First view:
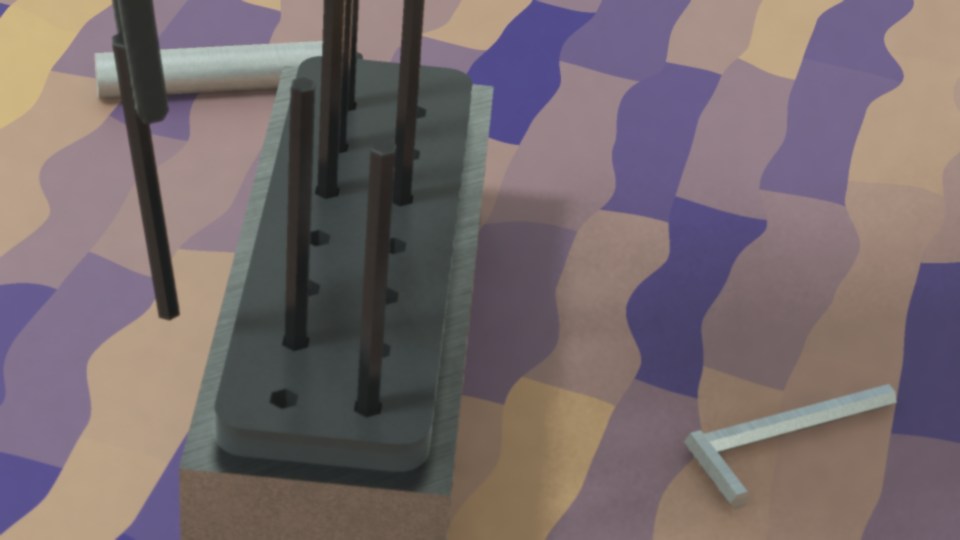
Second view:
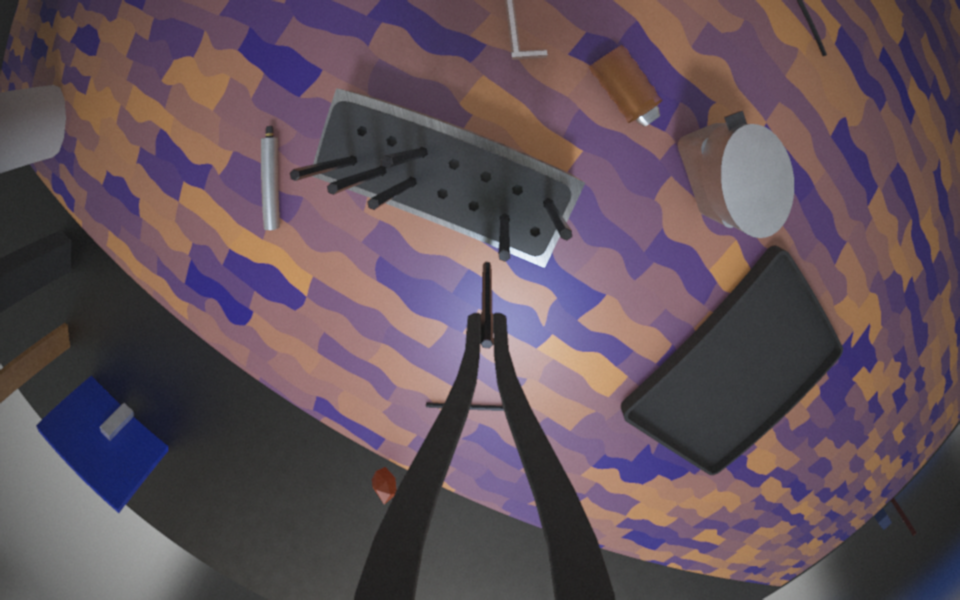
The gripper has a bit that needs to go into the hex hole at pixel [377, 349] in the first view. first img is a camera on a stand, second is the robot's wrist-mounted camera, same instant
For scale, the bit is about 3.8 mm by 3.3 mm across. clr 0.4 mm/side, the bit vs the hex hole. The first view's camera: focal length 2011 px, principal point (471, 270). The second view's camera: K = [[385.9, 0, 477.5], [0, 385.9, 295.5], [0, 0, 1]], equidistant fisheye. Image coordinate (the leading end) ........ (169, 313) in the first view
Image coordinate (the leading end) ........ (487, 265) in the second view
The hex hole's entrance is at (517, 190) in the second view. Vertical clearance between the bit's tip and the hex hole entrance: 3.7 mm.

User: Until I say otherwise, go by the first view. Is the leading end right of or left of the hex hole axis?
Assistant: left

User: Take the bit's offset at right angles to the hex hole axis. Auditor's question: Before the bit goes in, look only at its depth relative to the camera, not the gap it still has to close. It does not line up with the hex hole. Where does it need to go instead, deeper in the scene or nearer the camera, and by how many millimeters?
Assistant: Nearer the camera, 3.6 mm

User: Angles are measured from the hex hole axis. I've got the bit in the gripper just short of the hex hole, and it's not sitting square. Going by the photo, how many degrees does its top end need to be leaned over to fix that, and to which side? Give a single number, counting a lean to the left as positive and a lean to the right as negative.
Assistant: -5.5°

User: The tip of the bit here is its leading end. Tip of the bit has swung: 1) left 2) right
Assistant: 2

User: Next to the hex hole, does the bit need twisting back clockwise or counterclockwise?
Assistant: clockwise
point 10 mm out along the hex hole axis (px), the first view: (380, 299)

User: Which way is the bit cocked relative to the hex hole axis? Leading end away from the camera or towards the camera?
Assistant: away

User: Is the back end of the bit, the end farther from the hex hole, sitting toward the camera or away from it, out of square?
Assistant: Toward the camera
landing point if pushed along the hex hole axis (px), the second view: (487, 262)
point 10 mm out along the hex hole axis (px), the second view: (518, 194)
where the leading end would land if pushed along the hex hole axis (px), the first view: (169, 331)
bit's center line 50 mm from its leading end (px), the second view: (486, 339)
